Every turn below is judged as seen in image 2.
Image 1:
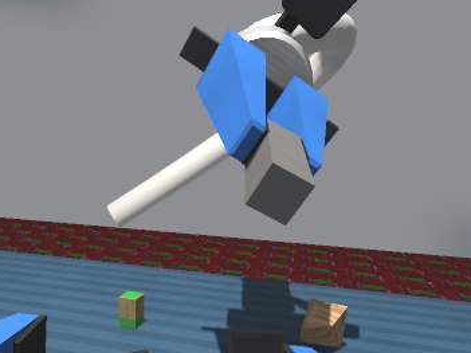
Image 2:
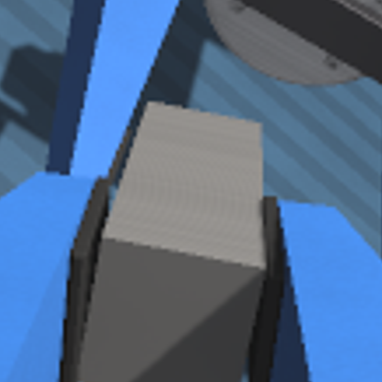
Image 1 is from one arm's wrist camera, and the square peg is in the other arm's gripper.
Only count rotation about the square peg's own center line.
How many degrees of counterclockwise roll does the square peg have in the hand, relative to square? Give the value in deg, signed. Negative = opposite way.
-4

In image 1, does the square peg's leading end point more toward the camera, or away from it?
toward
